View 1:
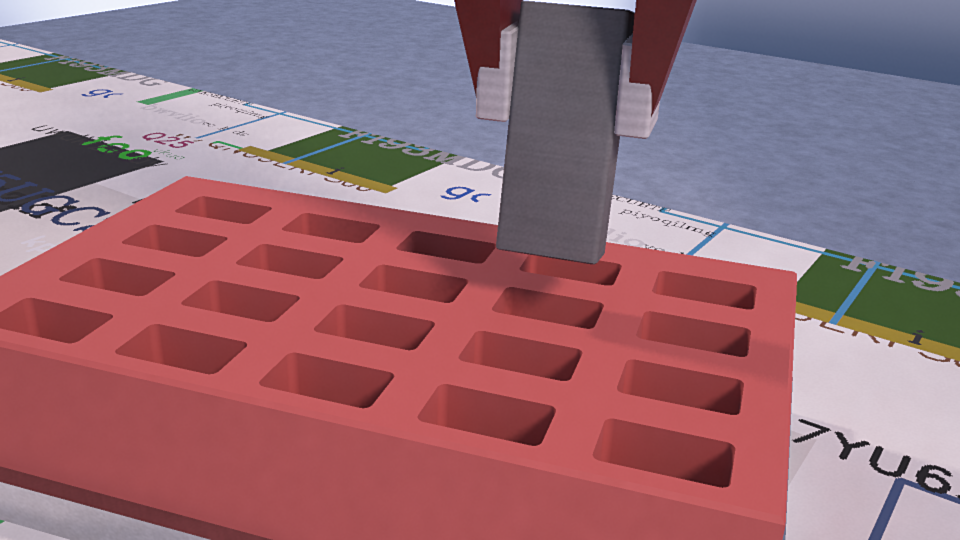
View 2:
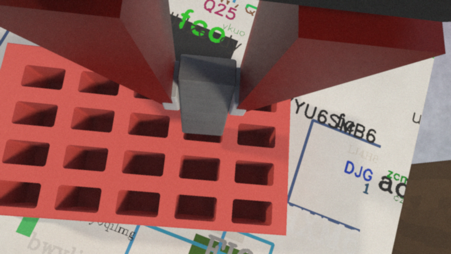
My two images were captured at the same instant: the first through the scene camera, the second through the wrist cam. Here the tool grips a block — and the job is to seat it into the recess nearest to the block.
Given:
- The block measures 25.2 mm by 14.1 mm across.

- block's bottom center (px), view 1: [550, 251]
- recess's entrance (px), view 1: [548, 307]
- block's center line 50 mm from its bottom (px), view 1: [574, 45]
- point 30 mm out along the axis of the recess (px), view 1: [556, 196]
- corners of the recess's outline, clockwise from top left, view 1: [507, 285], [605, 303], [593, 330], [489, 311]
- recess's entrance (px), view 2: [203, 130]
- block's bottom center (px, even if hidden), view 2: [203, 124]
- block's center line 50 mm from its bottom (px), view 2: [206, 80]
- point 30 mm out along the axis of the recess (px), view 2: [204, 120]
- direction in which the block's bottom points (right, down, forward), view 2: [-0.11, 0.40, 0.91]
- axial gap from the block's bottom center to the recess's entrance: 15 mm
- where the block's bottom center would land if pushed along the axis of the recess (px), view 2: [202, 128]
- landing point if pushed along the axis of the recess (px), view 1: [546, 304]
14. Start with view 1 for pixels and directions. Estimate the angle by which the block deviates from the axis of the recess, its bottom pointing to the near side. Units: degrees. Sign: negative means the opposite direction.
11.6
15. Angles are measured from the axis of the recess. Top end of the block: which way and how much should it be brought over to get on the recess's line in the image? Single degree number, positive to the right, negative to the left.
-2.5°
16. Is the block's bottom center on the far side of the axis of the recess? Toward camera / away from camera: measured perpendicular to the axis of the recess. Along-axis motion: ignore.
yes
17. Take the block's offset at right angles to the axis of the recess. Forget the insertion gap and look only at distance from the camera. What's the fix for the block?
Move it toward the camera.
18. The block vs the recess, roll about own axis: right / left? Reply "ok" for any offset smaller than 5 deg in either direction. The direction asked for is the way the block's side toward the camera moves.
ok
